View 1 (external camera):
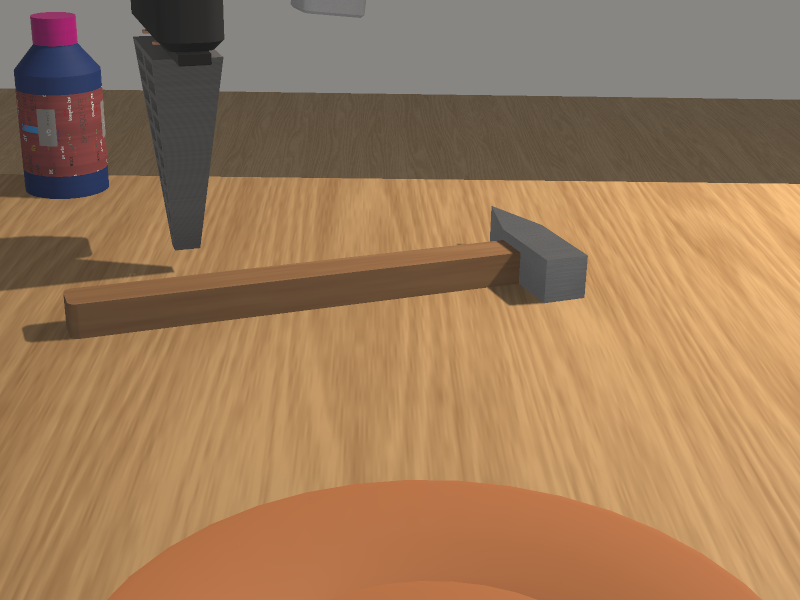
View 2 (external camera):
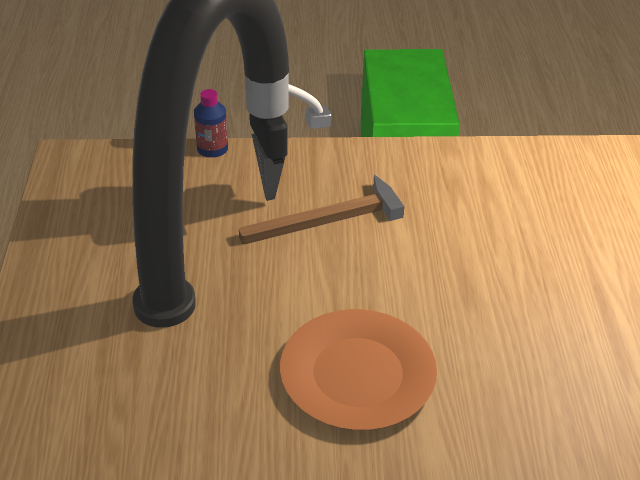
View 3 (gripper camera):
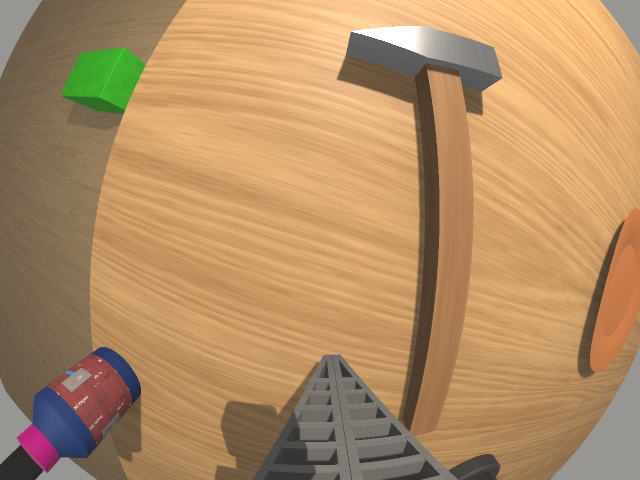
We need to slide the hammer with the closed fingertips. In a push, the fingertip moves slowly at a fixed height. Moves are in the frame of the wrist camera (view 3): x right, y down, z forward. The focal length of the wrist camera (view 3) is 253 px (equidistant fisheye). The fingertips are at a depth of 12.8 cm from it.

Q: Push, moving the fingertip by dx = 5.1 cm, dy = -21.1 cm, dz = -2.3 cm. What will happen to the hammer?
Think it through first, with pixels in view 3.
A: The push goes from (331, 364) to (412, 12).
In view 3, it goes mostly up.
The center of mass is at (444, 82).
The push's line passes left of the center of mass.
Pushing up, left of the center of mass, turns it clockwise.
Answer: It slides, and turns clockwise by about 45° (seen from above).
